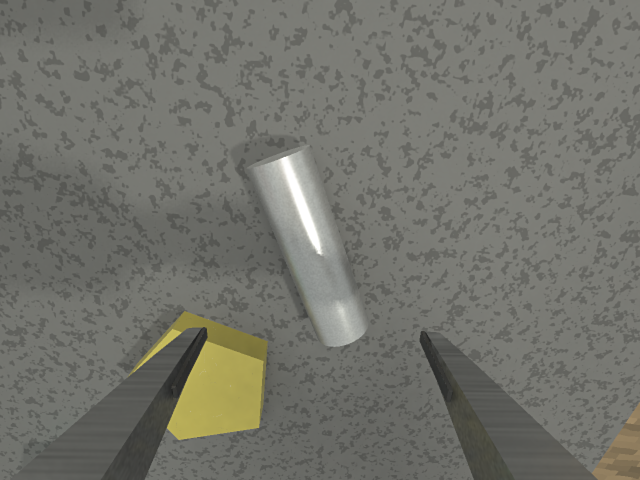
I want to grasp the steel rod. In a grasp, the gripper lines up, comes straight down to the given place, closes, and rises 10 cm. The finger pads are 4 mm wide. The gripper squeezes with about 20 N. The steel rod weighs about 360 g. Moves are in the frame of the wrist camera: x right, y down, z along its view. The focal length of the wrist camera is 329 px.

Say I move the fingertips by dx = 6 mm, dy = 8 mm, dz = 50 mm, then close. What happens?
A finger catches its edge, and pushes it aside.

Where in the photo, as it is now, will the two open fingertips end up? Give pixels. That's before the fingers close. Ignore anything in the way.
(252, 320) and (400, 322)

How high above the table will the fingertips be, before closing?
7 mm

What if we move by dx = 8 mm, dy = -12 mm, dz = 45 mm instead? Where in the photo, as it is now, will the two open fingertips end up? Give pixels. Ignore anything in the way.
(255, 281) and (408, 284)

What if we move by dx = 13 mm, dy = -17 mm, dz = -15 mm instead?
(233, 289) and (477, 294)

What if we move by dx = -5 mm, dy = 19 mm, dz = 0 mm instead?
(192, 384) and (404, 388)

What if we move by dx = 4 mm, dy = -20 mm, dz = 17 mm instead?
(230, 269) and (416, 273)
